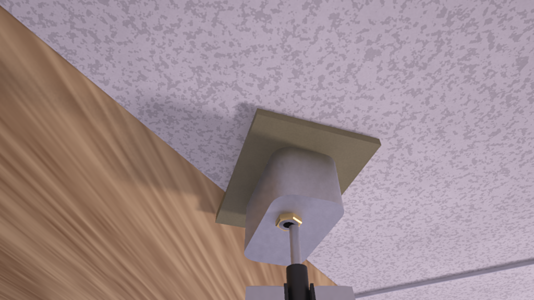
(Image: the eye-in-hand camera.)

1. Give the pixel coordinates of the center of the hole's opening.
(288, 225)
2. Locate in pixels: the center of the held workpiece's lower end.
(293, 226)
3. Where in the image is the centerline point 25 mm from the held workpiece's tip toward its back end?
(297, 287)
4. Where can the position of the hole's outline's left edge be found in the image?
(282, 225)
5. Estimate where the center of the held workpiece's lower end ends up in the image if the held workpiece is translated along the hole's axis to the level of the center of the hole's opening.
(293, 225)
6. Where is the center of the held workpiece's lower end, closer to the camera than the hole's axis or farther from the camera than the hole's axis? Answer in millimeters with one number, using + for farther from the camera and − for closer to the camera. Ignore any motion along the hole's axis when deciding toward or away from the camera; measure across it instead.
+0.7
